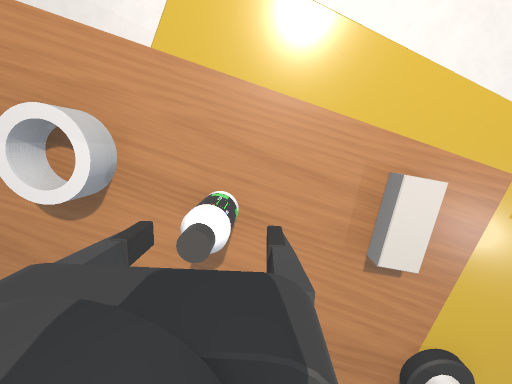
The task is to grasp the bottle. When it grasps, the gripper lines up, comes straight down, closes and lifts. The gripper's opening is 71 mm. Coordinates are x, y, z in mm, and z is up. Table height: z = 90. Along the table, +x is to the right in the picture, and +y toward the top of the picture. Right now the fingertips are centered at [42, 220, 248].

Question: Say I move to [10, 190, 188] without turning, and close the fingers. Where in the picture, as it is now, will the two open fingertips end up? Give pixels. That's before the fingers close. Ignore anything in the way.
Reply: [150, 241] and [229, 244]

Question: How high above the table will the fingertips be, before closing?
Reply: 98 mm

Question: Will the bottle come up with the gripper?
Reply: Yes

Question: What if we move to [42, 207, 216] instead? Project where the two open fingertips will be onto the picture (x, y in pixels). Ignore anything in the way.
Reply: [173, 234] and [266, 237]

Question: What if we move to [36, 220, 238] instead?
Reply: [151, 227] and [257, 231]

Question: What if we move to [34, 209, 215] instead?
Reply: [164, 230] and [256, 234]

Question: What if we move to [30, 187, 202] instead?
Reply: [167, 251] and [251, 254]
